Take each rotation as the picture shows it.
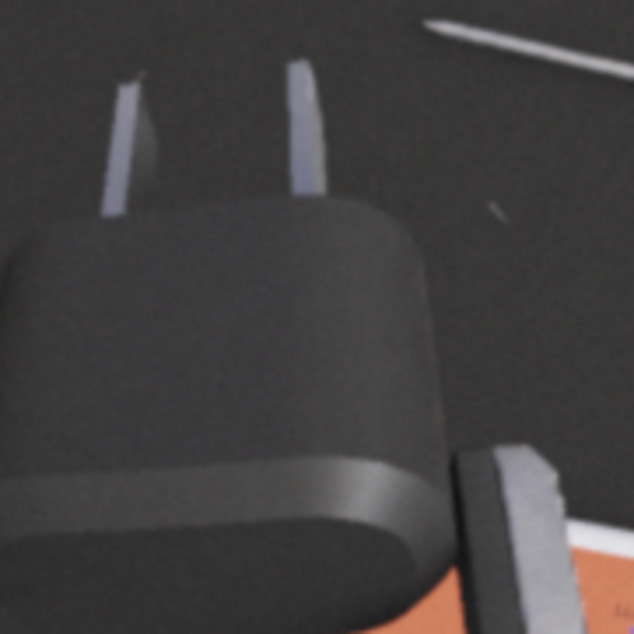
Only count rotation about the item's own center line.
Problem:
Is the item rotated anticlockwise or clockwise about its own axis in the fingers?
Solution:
anticlockwise
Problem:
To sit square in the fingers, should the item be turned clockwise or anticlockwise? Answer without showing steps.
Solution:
clockwise
